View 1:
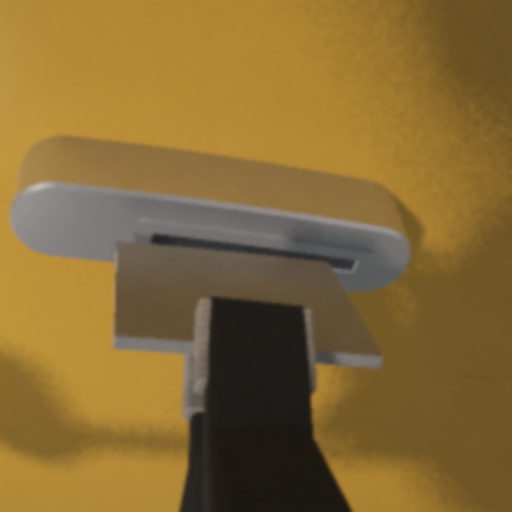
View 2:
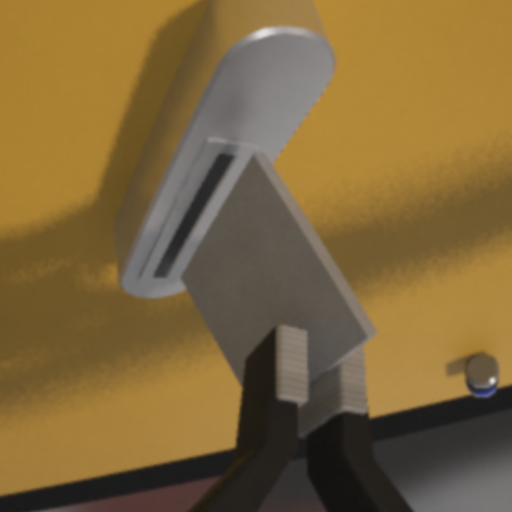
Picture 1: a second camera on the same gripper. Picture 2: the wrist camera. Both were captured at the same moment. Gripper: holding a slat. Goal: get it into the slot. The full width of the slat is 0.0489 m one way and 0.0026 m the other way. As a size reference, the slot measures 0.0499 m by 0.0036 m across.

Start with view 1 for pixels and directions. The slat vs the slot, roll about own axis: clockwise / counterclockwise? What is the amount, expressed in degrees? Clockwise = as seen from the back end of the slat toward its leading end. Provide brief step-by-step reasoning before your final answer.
Across its leading end, its midline runs from (116,246) to (326,267)
Matched to the slot, that would run from (116,243) to (325,269)
So it's rolled about 1° counterclockwise
Answer: Counterclockwise, 1°

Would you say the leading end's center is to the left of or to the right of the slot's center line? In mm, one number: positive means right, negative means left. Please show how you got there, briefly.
Leading end at (224,256), slot at (256,253)
Gap along the axis ≈ 5.3 mm
Pushed straight in, it lands at (223,240)
Its miss has a component of 32.1 px left
Scale that way ≈ 4.27 px/mm
Offset = 32.1 / 4.27 = 7.5 mm
Answer: -7.5

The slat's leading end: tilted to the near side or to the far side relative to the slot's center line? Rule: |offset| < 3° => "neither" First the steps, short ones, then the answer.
If it were straight, the slat would be seen about 44° from end-on
It's seen about 25° from end-on
Its back end leans 44 - 25 = 19° to the near side, so its leading end points to the far side
Answer: Far side

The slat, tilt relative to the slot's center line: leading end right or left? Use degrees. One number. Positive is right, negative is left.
-6

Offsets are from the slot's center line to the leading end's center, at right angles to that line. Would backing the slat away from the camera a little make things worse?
No

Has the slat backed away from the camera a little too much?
No

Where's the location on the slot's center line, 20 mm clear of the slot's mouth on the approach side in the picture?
(263,316)

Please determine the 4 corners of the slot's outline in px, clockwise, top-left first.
(152,234), (356,261), (351,272), (150,246)

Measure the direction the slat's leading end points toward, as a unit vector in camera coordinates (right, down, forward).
[-0.14, -0.53, 0.84]

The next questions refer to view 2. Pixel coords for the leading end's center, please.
(215,221)

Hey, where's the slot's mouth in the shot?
(188,223)

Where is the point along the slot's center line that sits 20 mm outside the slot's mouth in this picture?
(200,296)

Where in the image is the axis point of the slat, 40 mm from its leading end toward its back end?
(305,374)

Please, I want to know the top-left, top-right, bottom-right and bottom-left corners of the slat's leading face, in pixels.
(252,152), (263,150), (188,274), (180,277)

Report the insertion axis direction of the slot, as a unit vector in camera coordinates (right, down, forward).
[-0.21, -0.93, 0.30]

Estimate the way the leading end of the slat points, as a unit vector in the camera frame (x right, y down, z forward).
[-0.50, -0.86, 0.11]

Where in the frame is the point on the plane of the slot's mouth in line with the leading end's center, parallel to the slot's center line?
(212,202)
